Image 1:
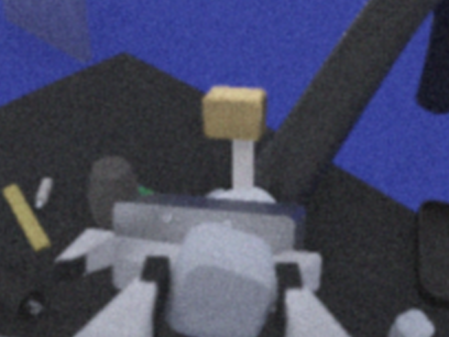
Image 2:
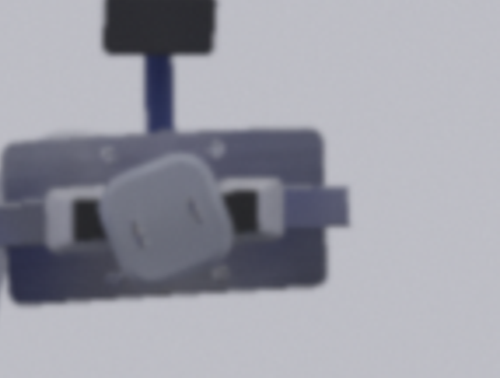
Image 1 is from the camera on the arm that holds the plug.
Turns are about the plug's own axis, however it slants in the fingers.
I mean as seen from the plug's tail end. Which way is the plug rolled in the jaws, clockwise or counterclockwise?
Clockwise
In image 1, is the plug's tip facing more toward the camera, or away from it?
Away
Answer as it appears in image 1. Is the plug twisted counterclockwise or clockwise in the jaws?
Clockwise
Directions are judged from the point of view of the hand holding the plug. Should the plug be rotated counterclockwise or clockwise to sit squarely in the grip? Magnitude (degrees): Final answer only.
Counterclockwise, 18.7°
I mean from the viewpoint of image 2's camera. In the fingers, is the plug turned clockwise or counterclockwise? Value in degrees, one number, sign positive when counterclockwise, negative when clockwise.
+18.7
